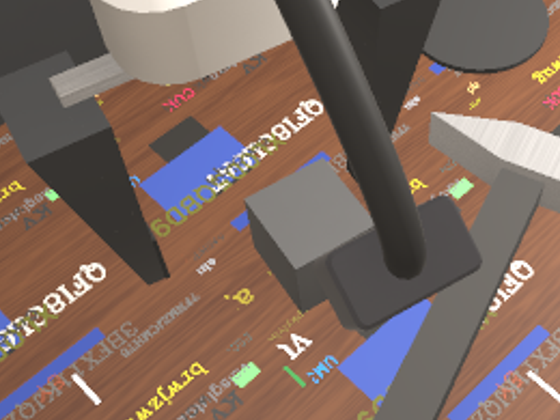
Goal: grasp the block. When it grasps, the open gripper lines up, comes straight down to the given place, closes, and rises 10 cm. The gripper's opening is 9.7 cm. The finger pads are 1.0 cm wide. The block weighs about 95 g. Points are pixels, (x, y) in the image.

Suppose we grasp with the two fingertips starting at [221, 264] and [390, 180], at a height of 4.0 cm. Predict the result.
It's held firmly, and lifts cleanly.
